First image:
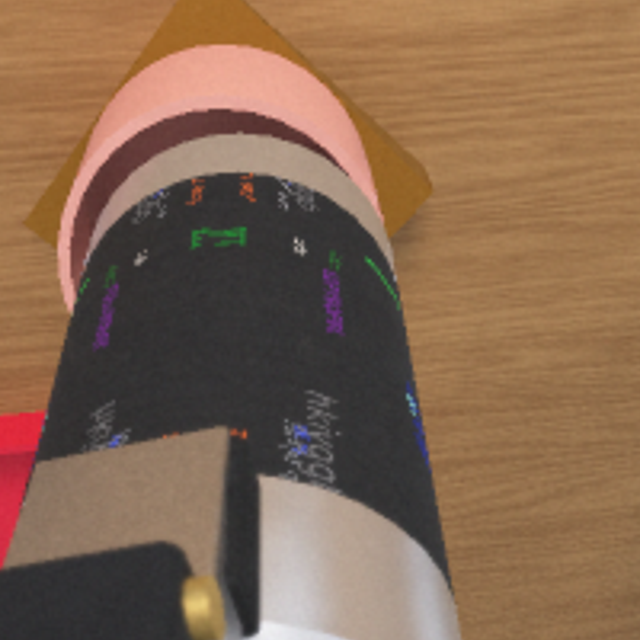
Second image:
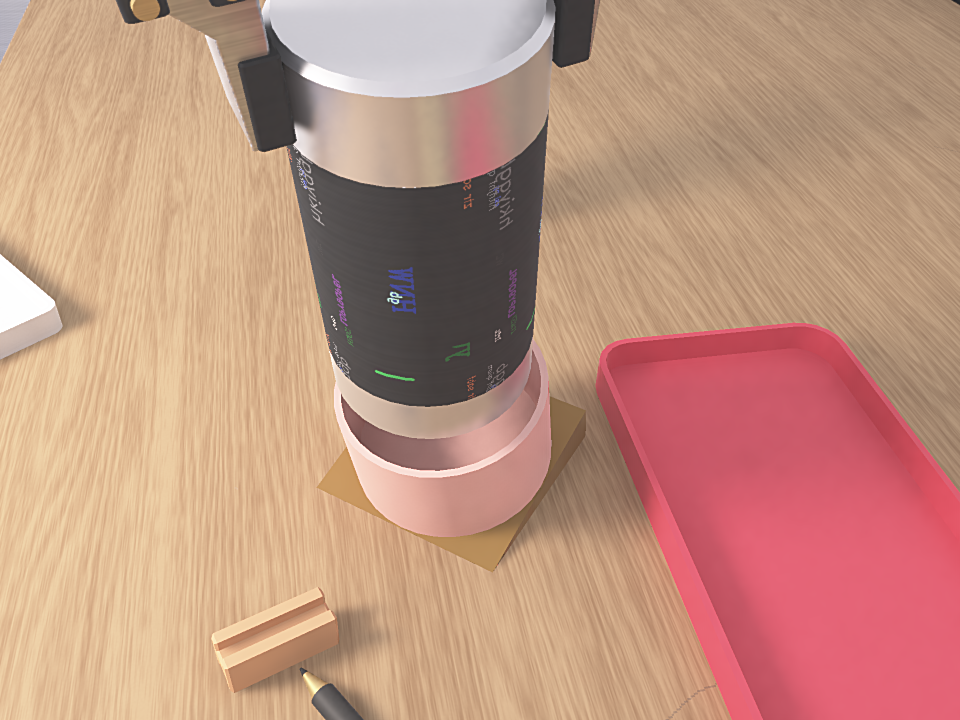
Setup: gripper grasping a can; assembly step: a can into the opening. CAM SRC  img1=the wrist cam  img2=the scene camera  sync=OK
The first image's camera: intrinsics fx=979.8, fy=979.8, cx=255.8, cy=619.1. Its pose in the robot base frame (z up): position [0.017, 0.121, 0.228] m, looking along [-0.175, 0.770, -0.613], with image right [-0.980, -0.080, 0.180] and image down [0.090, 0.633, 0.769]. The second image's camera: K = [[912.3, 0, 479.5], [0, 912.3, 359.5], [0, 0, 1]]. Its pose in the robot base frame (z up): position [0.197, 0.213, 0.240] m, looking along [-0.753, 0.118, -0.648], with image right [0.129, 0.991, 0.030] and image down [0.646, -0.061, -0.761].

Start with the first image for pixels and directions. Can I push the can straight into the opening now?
Not yet. Tilt the can's tail end 5 deg toward the camera, pivoting on its leading end. Shift the can 3.6 mm left and 1.0 mm away from the camera. Then push it straight in.
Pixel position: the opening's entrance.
(223, 275)
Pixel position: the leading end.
(240, 288)
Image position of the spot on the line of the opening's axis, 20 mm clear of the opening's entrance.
(221, 317)
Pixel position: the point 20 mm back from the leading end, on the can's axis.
(238, 341)
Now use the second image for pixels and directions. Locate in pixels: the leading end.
(432, 359)
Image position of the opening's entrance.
(440, 384)
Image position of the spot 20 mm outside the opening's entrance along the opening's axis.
(432, 344)
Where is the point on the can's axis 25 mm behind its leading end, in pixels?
(429, 307)
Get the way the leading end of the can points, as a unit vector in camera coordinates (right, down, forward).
[0.00, 0.62, 0.79]
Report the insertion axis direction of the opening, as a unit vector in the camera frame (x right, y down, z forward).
[0.08, 0.61, 0.79]
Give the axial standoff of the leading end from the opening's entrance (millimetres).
8.3 mm
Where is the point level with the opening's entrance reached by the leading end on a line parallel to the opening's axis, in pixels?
(436, 375)
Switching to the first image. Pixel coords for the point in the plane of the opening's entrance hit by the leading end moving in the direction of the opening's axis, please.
(241, 271)
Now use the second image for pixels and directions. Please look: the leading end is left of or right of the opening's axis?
Left
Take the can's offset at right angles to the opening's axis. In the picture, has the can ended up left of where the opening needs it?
Yes
